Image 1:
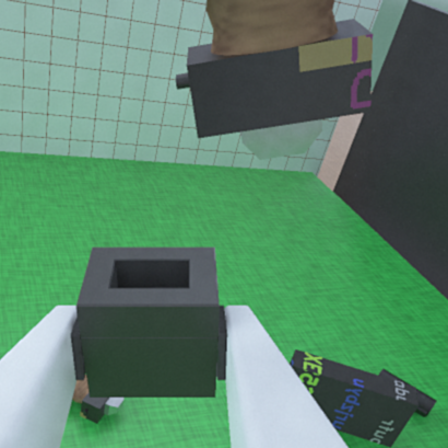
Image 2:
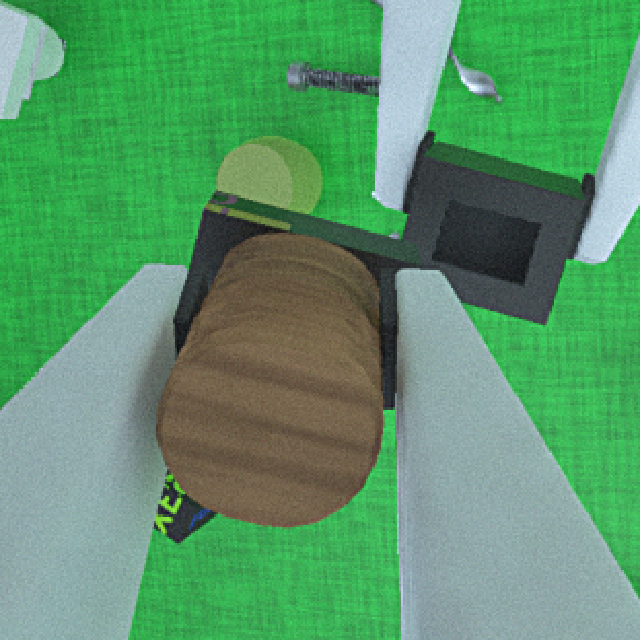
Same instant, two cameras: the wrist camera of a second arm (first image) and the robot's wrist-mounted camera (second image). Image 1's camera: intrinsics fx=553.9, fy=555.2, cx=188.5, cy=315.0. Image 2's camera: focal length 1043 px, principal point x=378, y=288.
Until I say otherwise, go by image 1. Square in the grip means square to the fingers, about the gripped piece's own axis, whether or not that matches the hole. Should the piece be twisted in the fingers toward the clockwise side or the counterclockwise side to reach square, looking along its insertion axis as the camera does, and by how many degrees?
the counterclockwise side, 14.2 degrees
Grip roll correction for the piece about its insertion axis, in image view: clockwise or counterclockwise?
counterclockwise
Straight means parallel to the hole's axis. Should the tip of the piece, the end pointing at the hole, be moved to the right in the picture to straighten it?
No
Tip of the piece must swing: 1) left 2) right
1
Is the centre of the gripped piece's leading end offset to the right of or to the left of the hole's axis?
right
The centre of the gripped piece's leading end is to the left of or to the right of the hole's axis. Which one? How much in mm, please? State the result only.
27.3 mm right
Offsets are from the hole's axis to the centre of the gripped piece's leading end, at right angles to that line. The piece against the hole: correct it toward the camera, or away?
toward the camera
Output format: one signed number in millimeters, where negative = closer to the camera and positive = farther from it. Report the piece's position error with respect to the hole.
4.8
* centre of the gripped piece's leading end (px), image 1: x=280, y=151
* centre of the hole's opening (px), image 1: x=150, y=273
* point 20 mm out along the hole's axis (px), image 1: x=146, y=191
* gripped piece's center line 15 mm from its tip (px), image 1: x=275, y=74
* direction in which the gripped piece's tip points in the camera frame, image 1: [0.16, 0.79, 0.59]
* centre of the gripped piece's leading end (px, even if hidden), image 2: x=308, y=249
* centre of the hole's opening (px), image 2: x=485, y=242
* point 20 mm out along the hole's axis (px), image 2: x=480, y=265
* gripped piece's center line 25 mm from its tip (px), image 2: x=298, y=294
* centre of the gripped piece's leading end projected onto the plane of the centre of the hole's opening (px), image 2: x=338, y=220
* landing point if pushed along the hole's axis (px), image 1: x=269, y=264
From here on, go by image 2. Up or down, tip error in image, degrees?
Up 2.6°
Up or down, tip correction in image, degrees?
Down 2.6°
